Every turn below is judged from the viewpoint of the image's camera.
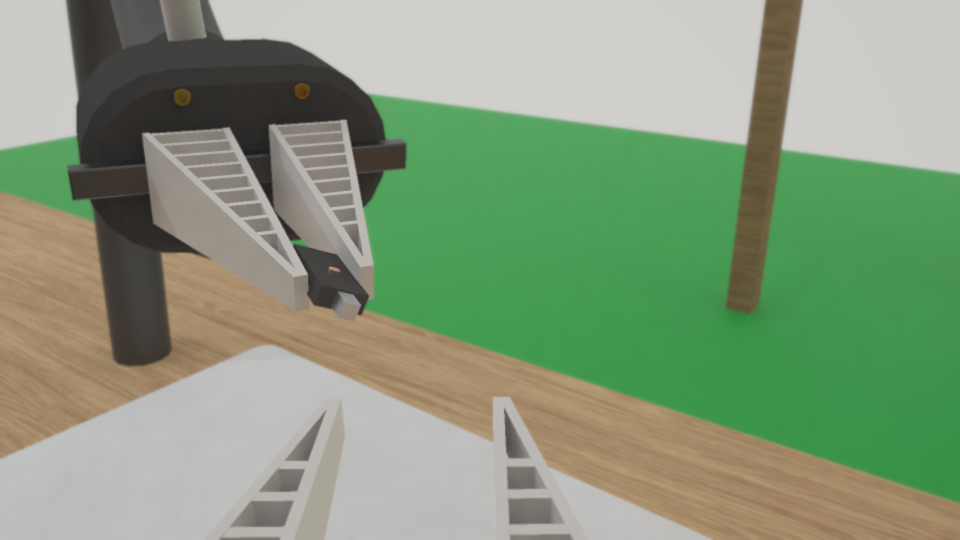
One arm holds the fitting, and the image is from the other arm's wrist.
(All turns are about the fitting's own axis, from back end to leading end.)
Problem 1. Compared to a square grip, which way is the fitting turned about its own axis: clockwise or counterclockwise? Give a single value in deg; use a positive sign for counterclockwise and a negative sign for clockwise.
-23
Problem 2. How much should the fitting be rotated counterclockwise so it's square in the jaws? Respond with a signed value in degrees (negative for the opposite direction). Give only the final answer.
23
